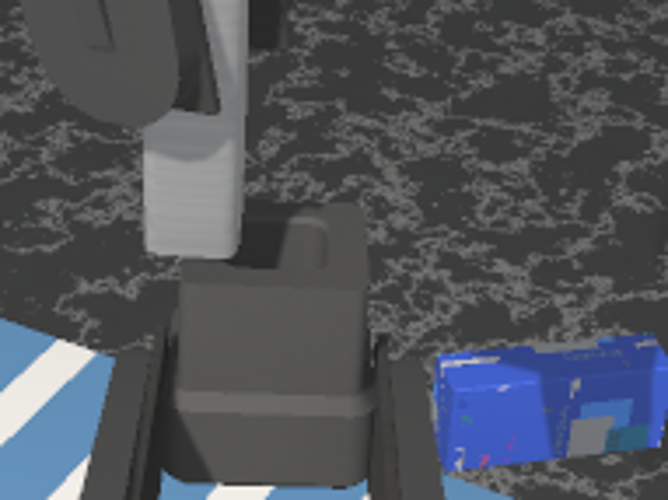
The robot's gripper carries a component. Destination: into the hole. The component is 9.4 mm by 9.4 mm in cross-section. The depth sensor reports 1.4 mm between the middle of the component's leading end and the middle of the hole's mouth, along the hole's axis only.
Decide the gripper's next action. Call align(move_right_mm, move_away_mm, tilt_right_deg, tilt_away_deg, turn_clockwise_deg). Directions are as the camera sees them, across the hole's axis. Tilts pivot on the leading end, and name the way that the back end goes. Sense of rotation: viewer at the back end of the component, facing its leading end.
align(8.4, 0.2, 0, 17, -2)
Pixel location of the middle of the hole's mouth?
(275,241)
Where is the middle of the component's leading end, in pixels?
(194,227)
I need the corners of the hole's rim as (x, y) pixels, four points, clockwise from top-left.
(225,215), (326,219), (328,268), (222,264)
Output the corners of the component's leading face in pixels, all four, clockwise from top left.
(158,197), (238,202), (232,259), (148,254)
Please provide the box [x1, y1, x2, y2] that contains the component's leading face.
[148, 197, 238, 259]
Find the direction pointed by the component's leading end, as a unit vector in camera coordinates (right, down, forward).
[-0.06, 0.73, 0.69]
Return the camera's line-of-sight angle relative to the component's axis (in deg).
46°
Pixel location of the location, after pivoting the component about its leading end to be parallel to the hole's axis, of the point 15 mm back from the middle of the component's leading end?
(197,92)
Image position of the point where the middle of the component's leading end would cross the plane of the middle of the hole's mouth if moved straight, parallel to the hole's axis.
(194,239)
